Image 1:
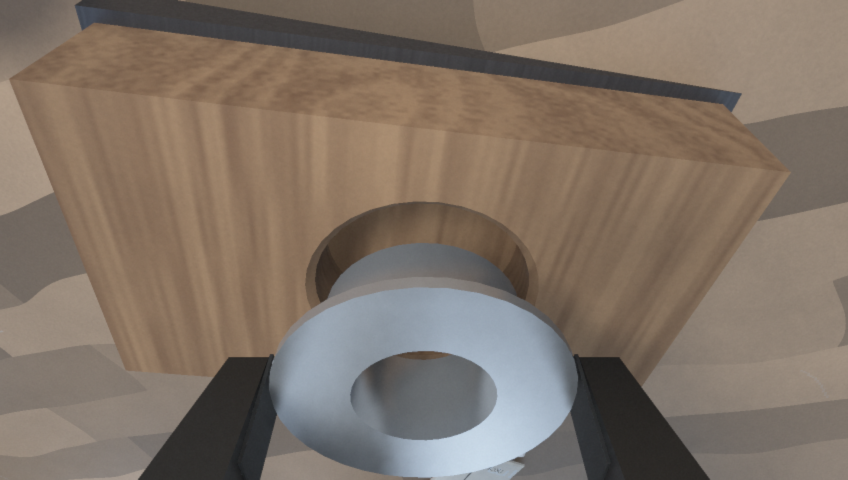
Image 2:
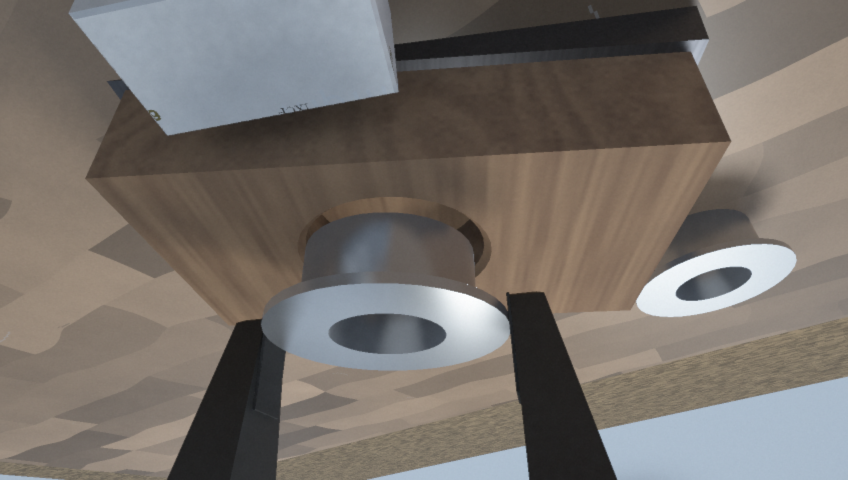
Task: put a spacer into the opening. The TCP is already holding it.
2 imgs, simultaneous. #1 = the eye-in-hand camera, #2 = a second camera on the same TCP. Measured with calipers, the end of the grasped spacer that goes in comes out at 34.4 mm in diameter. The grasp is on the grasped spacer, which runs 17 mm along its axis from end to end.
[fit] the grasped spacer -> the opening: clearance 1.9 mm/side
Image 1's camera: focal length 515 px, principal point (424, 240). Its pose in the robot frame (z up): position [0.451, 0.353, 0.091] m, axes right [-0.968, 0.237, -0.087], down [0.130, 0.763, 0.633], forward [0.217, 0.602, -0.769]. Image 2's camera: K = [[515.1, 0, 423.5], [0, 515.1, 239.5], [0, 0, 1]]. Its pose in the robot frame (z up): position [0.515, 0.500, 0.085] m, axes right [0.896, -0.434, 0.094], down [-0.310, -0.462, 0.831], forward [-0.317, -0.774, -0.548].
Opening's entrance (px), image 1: (422, 295)
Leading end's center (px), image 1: (422, 318)
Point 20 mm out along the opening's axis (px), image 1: (421, 393)
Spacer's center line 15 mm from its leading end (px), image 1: (423, 389)
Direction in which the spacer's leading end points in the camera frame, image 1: [-0.01, -0.61, 0.79]
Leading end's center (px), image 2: (390, 257)
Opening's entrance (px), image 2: (395, 255)
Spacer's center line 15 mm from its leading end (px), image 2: (388, 326)
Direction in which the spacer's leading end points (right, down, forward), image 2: [0.00, -0.86, 0.50]
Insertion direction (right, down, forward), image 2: [-0.01, -0.84, 0.54]
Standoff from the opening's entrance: 3 mm
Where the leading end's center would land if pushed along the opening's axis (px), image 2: (390, 247)
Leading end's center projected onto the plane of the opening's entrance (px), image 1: (422, 308)
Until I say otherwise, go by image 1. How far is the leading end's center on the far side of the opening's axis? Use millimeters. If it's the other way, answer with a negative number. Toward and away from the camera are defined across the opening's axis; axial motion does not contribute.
+3
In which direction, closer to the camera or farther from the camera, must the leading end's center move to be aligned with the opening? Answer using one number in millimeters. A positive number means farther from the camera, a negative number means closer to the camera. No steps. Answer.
-3
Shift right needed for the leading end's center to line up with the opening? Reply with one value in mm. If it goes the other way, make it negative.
0
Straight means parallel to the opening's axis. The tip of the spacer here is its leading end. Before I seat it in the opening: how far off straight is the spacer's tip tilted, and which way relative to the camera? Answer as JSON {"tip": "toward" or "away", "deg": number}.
{"tip": "away", "deg": 2.6}
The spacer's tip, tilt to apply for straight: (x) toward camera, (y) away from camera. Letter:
x
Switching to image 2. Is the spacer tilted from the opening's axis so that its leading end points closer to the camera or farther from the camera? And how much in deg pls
Closer, 2.7 degrees
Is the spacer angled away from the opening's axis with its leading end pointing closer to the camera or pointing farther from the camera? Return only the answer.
Closer
